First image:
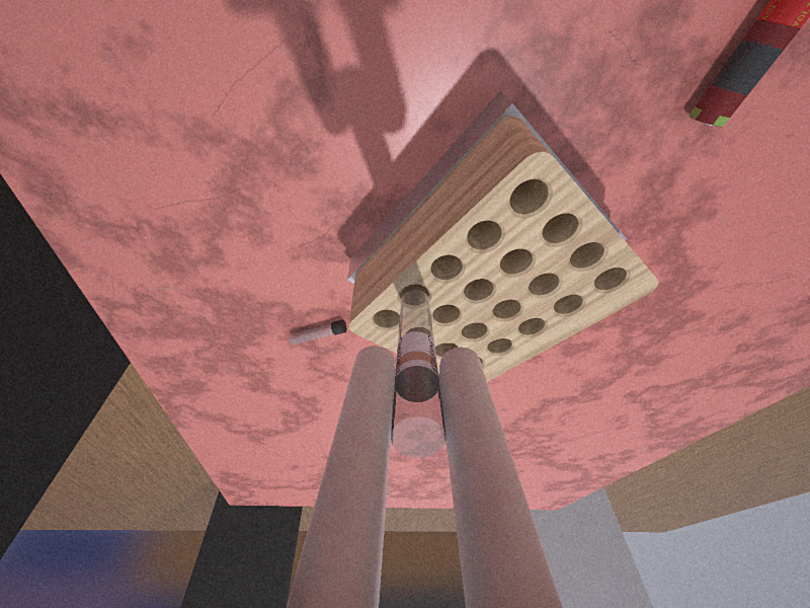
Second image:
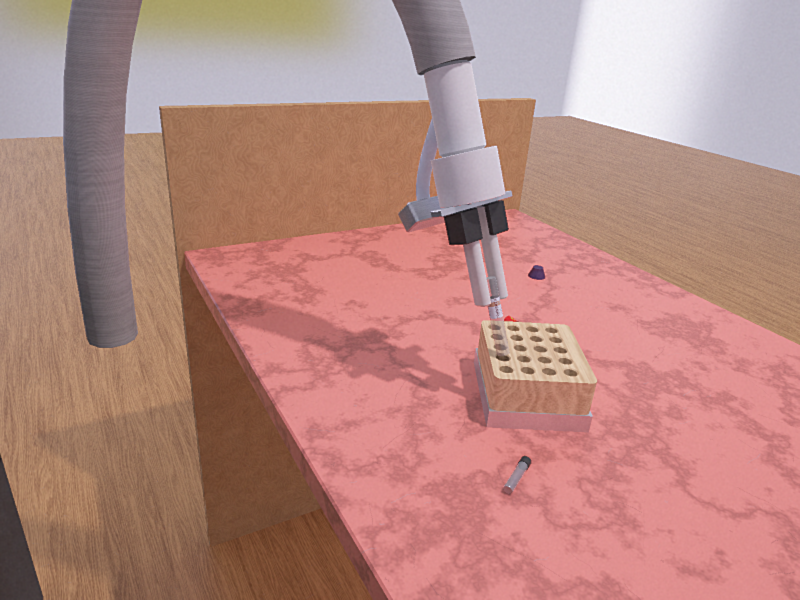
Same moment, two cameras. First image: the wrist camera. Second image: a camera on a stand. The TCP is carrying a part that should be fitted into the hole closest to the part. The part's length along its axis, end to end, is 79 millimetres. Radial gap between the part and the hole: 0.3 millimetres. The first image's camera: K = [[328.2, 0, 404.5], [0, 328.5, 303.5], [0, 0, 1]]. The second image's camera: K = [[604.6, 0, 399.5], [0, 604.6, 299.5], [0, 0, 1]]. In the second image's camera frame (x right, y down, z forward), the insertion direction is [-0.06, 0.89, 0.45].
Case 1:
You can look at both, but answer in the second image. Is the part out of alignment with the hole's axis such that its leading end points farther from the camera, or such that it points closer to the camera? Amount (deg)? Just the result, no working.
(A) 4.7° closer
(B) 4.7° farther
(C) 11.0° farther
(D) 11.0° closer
D
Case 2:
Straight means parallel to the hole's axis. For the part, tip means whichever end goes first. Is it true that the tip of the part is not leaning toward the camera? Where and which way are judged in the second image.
No
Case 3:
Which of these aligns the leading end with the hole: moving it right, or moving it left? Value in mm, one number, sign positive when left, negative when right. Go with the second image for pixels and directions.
0
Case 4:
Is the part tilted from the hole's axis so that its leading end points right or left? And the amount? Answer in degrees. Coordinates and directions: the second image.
18.6° right
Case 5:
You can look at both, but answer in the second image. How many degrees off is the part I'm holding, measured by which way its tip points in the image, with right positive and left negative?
18.6°
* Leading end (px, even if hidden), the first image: (415, 301)
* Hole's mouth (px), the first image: (414, 296)
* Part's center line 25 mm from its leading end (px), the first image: (415, 328)
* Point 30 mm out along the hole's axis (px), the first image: (418, 349)
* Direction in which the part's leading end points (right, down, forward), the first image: [0.02, -0.41, 0.91]
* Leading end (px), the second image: (503, 354)
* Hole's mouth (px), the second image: (503, 357)
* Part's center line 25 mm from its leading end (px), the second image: (498, 330)
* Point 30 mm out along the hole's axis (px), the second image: (507, 331)
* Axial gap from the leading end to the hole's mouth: 3 mm
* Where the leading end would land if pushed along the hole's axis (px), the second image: (503, 357)
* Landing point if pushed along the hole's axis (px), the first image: (414, 296)
